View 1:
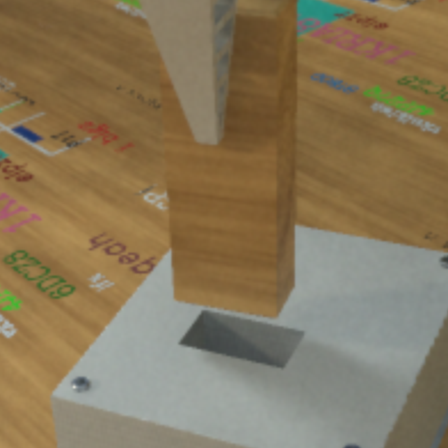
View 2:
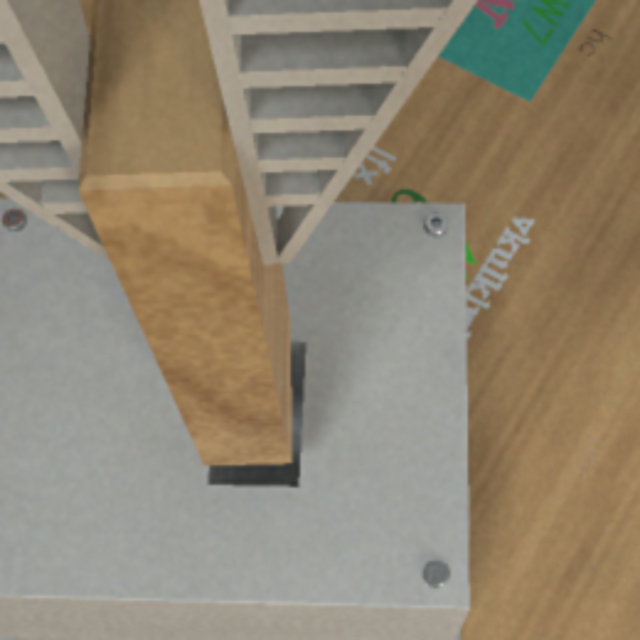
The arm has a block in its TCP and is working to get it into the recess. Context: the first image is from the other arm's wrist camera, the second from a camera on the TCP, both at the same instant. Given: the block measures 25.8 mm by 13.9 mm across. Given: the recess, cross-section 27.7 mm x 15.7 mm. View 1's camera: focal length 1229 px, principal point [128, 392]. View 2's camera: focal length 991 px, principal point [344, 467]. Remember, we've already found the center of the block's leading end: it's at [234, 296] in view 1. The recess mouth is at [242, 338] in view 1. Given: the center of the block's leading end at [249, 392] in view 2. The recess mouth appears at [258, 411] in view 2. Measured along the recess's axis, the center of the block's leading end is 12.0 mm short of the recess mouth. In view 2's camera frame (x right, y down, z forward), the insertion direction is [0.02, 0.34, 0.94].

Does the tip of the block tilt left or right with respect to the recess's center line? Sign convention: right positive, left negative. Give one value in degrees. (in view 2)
0.0
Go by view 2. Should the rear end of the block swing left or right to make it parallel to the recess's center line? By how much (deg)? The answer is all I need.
0.0°
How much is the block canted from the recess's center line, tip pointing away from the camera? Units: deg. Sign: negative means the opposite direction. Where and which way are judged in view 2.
0.0
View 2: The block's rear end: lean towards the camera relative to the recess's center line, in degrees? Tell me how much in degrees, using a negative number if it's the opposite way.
0.0
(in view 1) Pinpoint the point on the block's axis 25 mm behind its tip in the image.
[232, 205]
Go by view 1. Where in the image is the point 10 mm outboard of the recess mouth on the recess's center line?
[241, 304]
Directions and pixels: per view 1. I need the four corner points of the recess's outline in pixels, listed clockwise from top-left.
[203, 309], [306, 331], [283, 368], [177, 344]
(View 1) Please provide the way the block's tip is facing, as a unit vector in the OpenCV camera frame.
[0.08, 0.78, 0.62]
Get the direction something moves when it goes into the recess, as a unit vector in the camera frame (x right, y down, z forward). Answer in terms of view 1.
[0.08, 0.78, 0.62]
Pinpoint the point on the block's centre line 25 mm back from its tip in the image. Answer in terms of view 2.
[228, 318]
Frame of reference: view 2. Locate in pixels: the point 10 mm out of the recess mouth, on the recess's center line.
[251, 387]
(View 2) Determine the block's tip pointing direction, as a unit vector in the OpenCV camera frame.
[0.02, 0.34, 0.94]
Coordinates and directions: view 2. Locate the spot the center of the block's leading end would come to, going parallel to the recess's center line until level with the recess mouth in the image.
[256, 420]
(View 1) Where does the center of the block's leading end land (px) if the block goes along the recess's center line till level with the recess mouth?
[235, 336]
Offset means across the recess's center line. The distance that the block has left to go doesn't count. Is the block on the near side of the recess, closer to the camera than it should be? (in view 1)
No
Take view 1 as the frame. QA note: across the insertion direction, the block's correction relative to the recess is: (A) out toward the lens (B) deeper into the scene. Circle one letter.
A
